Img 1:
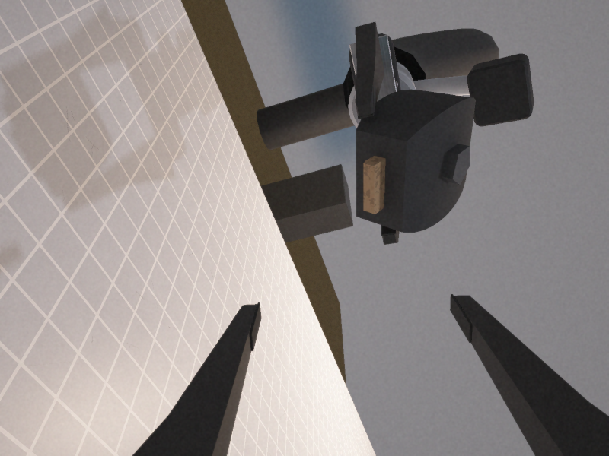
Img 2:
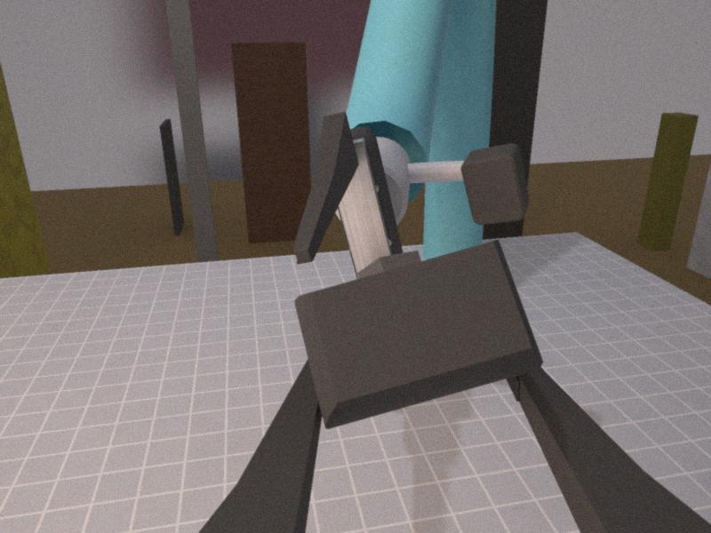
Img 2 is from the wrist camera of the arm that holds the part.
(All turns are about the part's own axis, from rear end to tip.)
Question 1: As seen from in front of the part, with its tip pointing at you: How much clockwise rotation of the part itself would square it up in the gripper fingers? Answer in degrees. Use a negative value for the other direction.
-13
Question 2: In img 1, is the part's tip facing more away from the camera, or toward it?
Toward
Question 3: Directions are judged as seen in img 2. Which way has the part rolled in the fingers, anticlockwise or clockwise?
Anticlockwise
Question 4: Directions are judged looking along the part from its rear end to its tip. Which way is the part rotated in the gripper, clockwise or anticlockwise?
Anticlockwise
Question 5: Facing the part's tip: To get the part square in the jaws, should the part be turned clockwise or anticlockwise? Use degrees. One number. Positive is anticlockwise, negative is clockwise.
+13
